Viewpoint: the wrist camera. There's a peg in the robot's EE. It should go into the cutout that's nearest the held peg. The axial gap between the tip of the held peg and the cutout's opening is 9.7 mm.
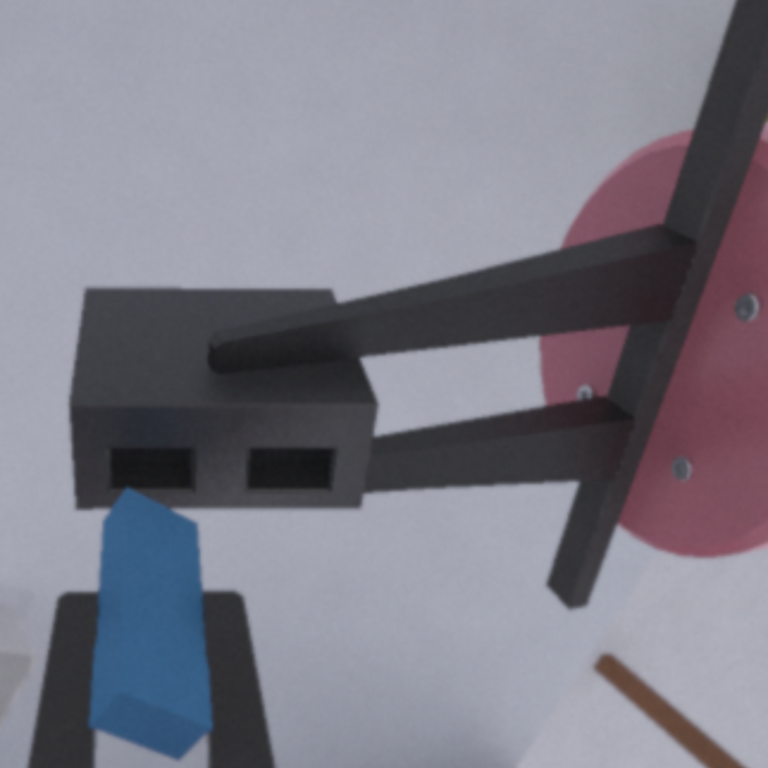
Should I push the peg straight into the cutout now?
Not yet. Twist the peg 32° counterclockwise, as seen from its tail end. Move the peg 3.5 mm toward the camera. Then guide it straight in.
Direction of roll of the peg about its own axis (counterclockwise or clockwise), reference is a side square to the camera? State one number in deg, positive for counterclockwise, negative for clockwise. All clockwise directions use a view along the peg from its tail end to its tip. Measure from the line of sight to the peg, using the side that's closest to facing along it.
-32
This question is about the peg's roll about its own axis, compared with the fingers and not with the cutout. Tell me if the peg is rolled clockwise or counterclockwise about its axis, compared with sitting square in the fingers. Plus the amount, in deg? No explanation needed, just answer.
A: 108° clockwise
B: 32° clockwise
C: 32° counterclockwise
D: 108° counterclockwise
B
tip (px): x=150, y=521
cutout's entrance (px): x=151, y=471
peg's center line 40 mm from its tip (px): x=150, y=711
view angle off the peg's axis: 38°
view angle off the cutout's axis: 33°
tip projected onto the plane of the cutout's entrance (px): x=150, y=488
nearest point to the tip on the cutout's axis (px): x=151, y=504
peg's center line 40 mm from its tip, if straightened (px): x=151, y=707
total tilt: 1°
